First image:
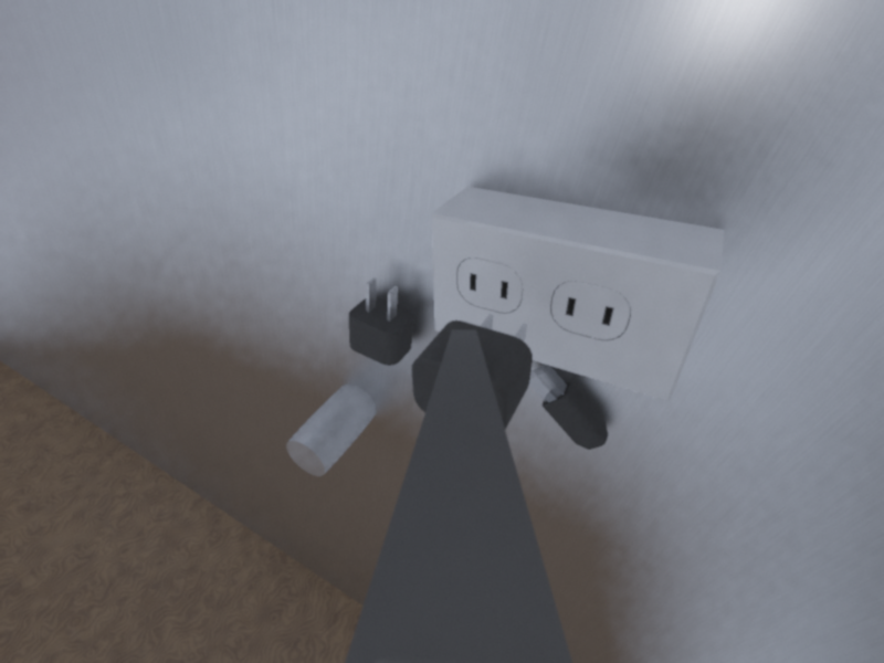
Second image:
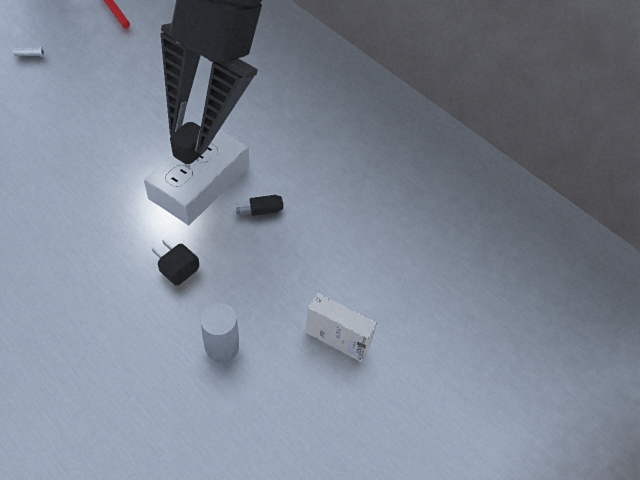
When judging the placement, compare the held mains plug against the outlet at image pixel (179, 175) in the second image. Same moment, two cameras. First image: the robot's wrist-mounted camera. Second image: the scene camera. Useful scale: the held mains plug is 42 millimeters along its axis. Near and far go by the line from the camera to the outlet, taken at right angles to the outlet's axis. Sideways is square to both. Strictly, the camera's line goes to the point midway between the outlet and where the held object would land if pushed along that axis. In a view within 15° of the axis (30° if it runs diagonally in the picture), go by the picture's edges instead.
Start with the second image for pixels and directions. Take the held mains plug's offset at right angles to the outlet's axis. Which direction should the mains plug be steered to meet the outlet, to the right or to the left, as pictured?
It should be steered to the left.
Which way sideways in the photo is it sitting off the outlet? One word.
right
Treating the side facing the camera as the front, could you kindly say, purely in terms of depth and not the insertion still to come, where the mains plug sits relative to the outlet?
Behind it
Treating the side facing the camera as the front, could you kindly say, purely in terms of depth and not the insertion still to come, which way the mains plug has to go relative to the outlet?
Toward the front
